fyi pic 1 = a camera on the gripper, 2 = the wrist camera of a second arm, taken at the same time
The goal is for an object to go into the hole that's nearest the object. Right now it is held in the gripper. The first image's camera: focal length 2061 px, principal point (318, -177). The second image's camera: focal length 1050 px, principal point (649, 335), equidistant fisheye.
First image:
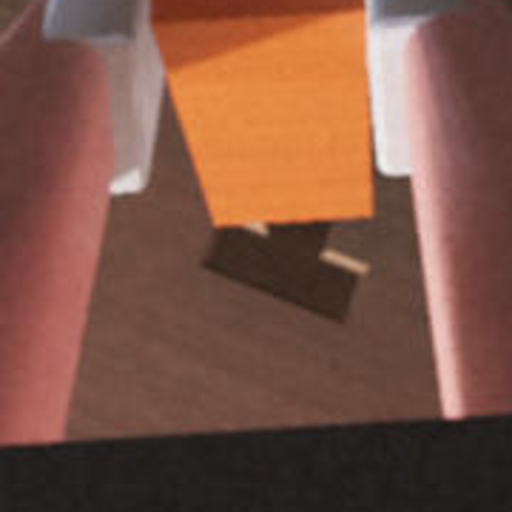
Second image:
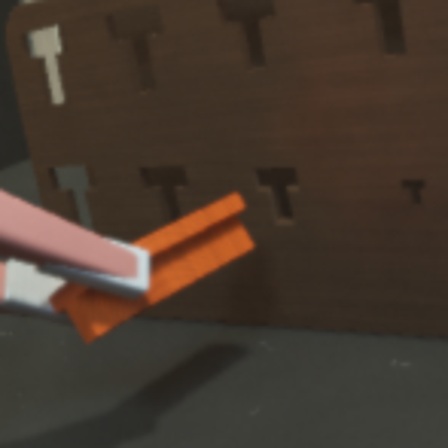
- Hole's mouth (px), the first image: (302, 221)
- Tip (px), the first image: (289, 144)
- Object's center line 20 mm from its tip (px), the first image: (280, 87)
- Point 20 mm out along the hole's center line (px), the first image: (301, 178)
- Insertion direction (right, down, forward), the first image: [0.00, 0.40, 0.92]
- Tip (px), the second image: (235, 227)
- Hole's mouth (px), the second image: (279, 196)
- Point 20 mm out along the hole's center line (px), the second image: (235, 217)
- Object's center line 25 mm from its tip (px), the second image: (177, 257)
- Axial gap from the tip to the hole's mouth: 23 mm
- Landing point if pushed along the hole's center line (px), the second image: (285, 202)
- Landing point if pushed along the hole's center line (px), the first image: (291, 198)

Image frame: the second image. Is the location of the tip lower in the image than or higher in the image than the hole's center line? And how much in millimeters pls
3 mm lower

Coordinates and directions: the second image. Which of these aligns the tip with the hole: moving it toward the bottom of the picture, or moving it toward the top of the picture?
Up

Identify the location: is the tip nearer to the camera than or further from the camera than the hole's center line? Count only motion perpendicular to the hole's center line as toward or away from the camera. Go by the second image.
Nearer

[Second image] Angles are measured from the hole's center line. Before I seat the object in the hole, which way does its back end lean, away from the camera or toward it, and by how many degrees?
Toward the camera, by 2 degrees.

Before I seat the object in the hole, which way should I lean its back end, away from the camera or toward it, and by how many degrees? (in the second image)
Away from the camera, by 2 degrees.

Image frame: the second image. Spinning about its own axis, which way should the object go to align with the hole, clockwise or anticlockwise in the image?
It should go clockwise.

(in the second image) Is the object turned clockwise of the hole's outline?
No.
